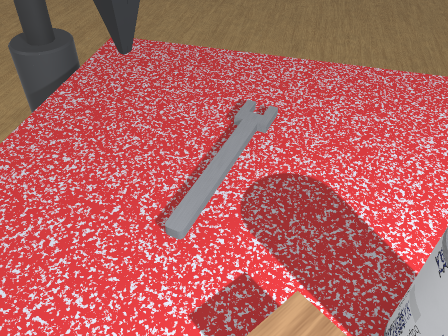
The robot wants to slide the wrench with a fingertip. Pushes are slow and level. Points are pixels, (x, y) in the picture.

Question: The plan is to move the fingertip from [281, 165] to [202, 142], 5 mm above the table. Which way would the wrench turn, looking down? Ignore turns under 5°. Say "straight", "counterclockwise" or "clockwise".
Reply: counterclockwise
